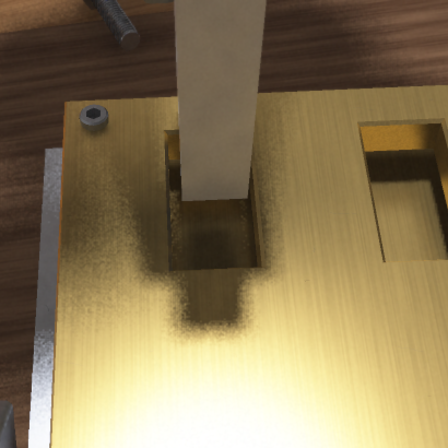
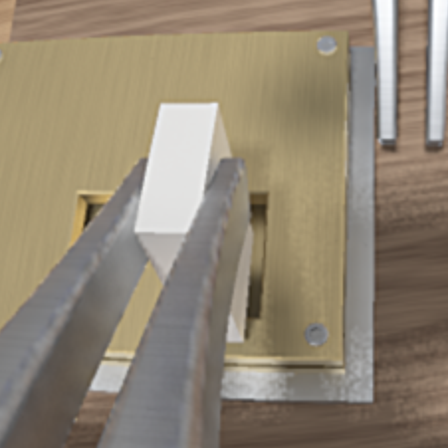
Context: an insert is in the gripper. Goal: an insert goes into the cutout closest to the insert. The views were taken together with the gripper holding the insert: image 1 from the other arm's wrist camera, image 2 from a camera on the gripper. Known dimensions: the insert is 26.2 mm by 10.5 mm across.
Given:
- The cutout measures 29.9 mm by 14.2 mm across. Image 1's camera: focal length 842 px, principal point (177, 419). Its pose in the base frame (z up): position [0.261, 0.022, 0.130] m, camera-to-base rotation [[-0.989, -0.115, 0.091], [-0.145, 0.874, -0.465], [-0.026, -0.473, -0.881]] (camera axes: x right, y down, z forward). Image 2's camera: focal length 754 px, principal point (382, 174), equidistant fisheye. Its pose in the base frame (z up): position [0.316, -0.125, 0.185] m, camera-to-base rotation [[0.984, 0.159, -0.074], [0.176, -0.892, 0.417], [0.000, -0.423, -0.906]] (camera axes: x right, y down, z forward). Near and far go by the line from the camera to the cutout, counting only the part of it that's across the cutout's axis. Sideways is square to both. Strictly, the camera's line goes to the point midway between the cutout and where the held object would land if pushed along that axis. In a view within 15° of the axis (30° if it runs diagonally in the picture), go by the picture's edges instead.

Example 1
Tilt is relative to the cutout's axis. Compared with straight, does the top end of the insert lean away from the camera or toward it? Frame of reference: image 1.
toward
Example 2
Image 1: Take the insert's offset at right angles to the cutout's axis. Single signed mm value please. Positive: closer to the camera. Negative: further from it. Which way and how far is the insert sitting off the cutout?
-9.2
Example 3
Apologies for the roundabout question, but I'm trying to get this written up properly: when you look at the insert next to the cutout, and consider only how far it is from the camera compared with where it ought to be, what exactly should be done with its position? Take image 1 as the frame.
Move it closer to the camera
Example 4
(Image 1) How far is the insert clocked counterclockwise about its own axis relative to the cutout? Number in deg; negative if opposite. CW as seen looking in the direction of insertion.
0.0
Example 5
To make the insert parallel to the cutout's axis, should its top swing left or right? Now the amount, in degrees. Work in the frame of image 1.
0.3° left
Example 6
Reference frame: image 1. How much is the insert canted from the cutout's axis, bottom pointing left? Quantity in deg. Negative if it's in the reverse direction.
0.3
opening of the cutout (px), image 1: (212, 195)
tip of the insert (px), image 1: (210, 131)
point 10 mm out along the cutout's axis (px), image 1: (213, 149)
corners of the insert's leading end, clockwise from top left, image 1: (176, 69), (237, 66), (247, 198), (182, 201)
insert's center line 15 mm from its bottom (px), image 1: (212, 66)
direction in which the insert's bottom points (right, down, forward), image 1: [0.02, 0.32, 0.95]
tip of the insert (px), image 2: (224, 286)
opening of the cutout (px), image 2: (232, 253)
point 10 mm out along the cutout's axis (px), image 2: (223, 238)
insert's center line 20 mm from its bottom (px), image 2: (206, 241)
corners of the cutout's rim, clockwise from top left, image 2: (208, 193), (266, 193), (259, 317), (197, 316)
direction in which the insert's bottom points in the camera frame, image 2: [0.00, 0.56, 0.83]
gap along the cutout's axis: 5.0 mm
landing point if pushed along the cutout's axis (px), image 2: (228, 292)
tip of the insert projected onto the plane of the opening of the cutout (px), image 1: (210, 154)
